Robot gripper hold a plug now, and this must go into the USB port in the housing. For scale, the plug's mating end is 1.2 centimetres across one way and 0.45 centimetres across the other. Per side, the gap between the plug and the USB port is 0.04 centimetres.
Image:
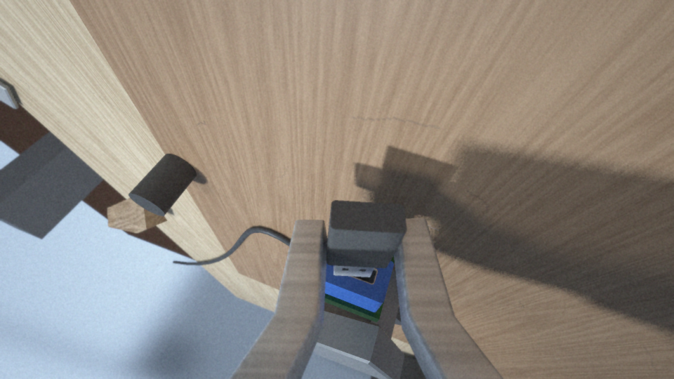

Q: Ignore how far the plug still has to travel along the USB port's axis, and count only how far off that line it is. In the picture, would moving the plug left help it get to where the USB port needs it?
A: No
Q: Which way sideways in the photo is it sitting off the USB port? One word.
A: left
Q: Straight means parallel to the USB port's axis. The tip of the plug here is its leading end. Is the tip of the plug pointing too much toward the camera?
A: Yes
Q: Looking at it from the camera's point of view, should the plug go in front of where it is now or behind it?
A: behind
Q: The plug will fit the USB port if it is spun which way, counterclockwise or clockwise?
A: clockwise
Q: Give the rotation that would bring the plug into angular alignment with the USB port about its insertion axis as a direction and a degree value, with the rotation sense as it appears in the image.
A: clockwise 19 deg
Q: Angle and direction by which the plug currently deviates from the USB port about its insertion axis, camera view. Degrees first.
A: 19° counterclockwise
